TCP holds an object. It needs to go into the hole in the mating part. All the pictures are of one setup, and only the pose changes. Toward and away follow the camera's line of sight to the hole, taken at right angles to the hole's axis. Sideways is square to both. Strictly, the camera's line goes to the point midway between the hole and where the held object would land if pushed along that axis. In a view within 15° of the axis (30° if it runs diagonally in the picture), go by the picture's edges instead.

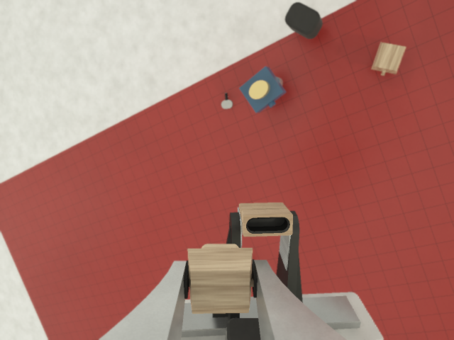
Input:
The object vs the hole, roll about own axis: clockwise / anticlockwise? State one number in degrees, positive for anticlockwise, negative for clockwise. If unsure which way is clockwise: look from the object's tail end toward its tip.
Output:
0

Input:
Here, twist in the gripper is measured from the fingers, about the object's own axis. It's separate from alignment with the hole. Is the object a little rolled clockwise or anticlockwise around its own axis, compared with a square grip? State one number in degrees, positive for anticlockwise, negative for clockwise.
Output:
0

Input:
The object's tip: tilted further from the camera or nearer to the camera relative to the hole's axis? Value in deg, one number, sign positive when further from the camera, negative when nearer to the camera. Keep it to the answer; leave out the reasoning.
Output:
-8

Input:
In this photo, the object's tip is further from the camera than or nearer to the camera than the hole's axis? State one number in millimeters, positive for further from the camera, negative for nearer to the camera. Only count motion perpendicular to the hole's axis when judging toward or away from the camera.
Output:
2.5

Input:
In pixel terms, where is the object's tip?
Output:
(220, 247)

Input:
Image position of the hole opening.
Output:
(268, 225)

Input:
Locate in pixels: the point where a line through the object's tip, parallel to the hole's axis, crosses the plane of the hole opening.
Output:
(219, 245)

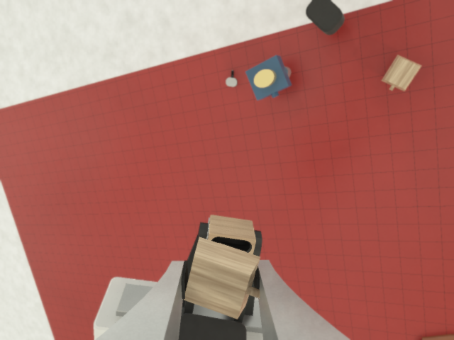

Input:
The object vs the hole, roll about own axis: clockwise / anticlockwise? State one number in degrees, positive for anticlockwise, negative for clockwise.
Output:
-3

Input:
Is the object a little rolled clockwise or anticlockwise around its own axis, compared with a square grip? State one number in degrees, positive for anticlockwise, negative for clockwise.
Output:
-14

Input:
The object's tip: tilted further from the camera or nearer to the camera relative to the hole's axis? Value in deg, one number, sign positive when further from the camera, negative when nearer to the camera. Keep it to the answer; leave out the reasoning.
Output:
7

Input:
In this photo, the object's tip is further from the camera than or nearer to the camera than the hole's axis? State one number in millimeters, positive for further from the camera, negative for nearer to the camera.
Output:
-4.3

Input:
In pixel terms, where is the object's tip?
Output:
(231, 251)

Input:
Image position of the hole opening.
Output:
(231, 245)

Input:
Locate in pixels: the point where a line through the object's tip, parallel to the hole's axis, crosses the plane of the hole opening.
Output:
(230, 238)

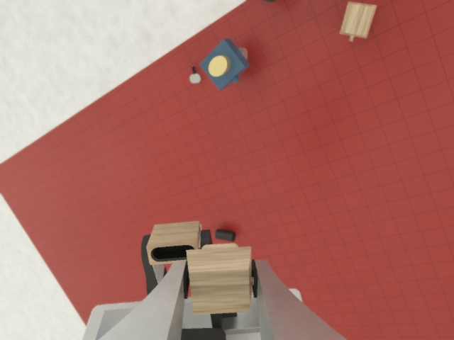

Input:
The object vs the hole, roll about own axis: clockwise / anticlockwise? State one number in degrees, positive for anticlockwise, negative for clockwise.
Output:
-2

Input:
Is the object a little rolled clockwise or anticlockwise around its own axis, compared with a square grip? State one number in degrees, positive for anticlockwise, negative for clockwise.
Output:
3

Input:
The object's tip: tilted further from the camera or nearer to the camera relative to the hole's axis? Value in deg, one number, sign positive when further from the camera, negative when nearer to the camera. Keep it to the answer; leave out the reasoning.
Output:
0

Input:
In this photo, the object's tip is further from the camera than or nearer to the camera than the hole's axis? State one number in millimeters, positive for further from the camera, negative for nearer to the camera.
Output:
-6.5

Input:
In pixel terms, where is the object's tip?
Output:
(220, 247)

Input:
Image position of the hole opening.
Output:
(173, 253)

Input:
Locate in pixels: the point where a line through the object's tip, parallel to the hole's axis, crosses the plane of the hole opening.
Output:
(220, 247)

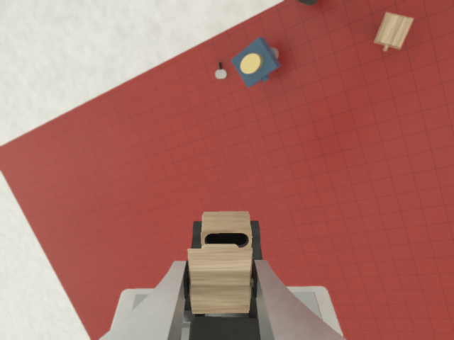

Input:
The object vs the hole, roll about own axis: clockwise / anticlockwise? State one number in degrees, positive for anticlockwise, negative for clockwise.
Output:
0

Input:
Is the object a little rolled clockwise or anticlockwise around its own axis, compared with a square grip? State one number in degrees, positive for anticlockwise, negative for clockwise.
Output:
0

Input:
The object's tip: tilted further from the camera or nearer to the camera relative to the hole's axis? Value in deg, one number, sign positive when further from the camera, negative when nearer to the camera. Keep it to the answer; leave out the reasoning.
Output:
0

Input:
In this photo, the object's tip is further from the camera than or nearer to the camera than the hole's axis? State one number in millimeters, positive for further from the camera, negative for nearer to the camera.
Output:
1.6

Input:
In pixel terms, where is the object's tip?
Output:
(220, 247)

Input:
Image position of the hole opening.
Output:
(226, 240)

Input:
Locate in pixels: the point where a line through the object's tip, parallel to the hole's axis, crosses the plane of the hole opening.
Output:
(220, 243)

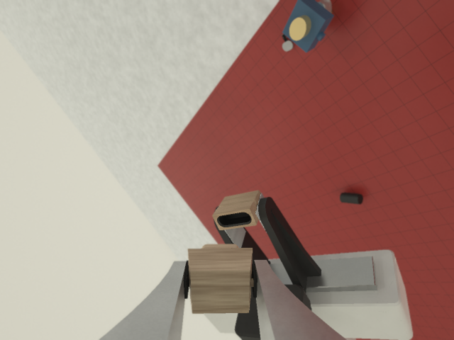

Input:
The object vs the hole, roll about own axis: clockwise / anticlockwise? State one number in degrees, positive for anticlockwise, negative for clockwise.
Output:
-23

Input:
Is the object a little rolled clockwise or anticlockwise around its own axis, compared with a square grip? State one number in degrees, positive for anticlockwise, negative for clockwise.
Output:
0

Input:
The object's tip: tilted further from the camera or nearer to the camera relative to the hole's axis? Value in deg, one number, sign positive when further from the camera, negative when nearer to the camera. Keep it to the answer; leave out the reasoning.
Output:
17

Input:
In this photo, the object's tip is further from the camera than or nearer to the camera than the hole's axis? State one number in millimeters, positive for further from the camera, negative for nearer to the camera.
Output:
-5.8

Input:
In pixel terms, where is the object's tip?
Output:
(220, 247)

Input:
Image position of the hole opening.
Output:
(233, 220)

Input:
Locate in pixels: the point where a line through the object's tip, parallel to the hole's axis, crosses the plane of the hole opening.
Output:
(238, 214)

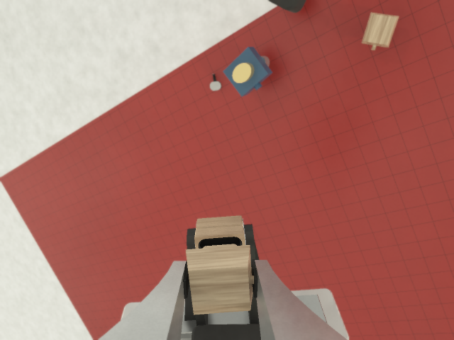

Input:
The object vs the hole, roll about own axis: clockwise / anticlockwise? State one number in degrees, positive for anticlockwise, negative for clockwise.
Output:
0

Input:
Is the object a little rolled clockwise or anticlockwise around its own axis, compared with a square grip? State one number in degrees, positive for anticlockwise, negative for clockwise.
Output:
4

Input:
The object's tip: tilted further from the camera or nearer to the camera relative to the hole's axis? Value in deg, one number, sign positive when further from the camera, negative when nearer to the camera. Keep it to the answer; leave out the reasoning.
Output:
0

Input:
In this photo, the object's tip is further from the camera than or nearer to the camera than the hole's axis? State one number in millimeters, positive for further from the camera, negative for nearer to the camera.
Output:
-0.1

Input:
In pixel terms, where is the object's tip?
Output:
(220, 248)

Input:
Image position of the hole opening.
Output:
(220, 245)

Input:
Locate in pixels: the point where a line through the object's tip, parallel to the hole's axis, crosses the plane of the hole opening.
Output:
(220, 245)

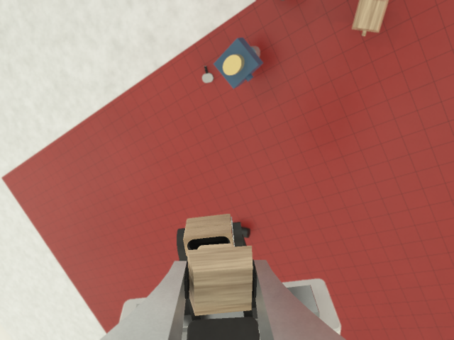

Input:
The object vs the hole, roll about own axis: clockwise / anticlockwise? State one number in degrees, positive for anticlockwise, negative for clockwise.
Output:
-7

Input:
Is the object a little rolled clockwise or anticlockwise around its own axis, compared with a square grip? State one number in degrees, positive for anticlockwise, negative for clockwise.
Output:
0

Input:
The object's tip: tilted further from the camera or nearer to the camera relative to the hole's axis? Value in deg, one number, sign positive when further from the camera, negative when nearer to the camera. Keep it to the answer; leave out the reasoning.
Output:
1

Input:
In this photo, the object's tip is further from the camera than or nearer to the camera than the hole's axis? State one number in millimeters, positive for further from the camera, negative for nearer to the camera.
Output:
-3.0

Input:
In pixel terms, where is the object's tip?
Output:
(215, 248)

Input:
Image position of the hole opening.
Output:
(208, 244)

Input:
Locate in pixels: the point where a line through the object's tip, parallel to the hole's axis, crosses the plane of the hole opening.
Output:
(215, 240)

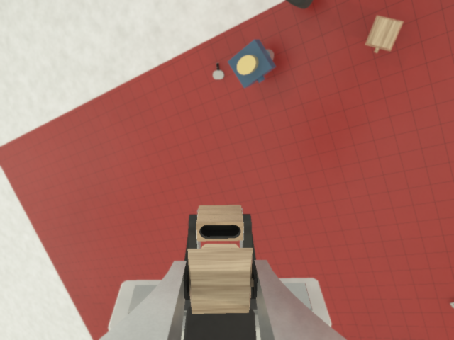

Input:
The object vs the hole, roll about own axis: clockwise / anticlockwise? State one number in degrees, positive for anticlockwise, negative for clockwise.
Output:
0

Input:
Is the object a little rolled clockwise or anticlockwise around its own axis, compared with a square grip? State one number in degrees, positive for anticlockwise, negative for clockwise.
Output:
0

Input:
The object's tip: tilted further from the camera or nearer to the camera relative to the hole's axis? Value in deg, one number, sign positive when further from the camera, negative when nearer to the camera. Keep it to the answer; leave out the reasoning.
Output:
0

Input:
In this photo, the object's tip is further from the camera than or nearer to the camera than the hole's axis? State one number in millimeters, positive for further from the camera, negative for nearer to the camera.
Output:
0.0

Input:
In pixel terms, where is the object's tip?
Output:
(220, 247)

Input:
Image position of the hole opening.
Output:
(220, 231)

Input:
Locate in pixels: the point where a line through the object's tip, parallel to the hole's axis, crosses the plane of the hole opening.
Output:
(220, 231)
